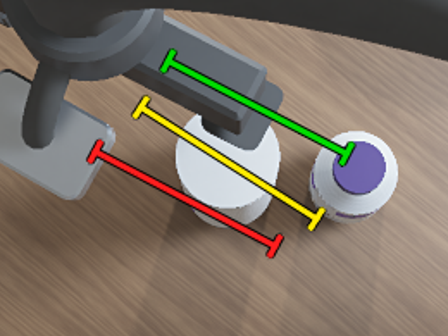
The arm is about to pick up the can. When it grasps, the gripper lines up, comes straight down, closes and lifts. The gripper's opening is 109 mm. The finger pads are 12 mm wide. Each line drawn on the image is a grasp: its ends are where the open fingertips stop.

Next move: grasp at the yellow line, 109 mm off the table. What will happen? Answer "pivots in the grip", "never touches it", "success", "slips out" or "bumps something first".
success
